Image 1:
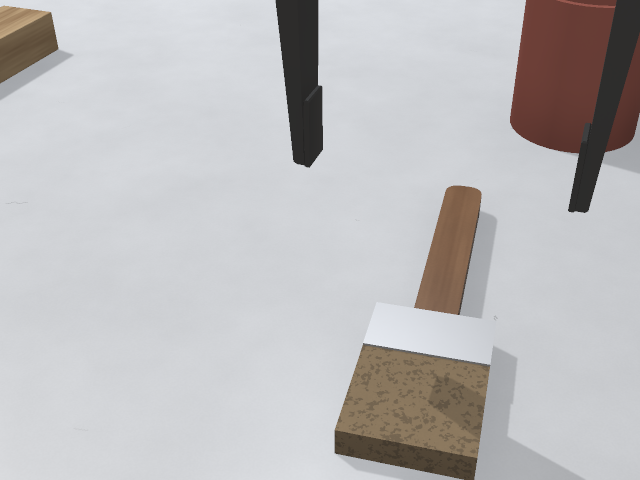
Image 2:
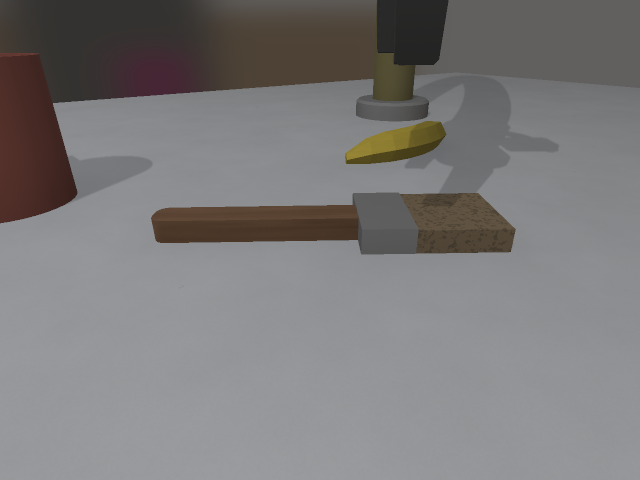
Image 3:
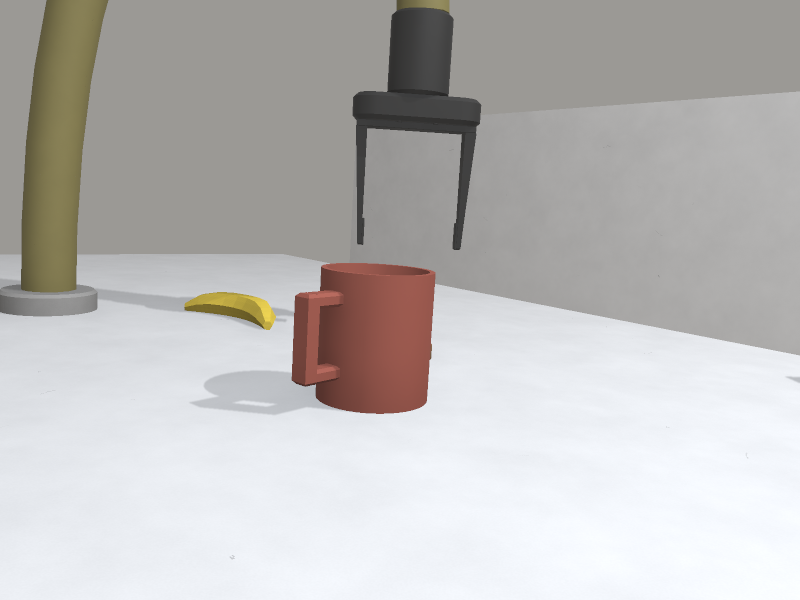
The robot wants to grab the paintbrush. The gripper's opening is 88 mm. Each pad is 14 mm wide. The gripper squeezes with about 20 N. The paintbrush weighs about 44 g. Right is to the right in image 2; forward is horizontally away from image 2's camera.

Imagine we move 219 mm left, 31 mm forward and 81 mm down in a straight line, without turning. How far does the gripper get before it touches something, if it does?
About 212 mm
